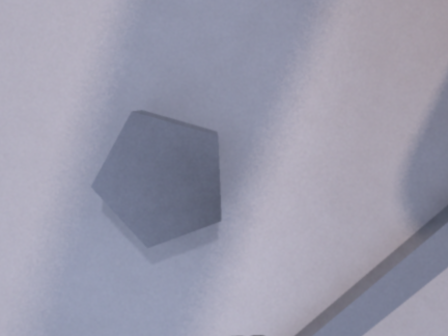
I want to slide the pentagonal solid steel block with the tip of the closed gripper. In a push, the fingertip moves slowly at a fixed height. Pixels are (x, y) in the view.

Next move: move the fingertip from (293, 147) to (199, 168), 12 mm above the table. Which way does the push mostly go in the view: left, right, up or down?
left

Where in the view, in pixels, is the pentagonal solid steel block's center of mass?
(165, 177)

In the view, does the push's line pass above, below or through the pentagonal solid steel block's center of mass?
Through it

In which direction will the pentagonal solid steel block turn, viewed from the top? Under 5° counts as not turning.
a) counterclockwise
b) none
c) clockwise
b
